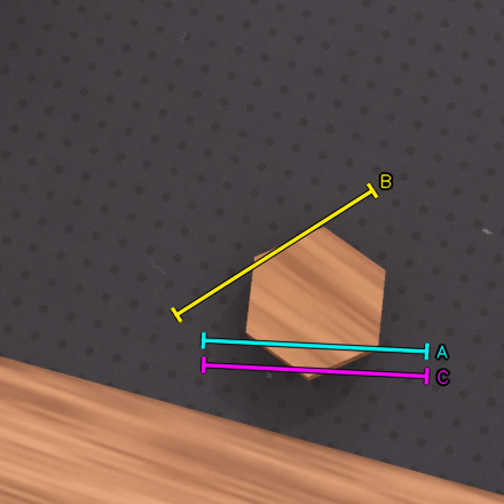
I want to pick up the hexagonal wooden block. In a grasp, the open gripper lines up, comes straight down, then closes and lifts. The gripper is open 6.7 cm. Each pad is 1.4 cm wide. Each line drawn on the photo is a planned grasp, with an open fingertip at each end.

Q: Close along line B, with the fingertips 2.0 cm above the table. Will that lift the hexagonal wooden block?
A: No.
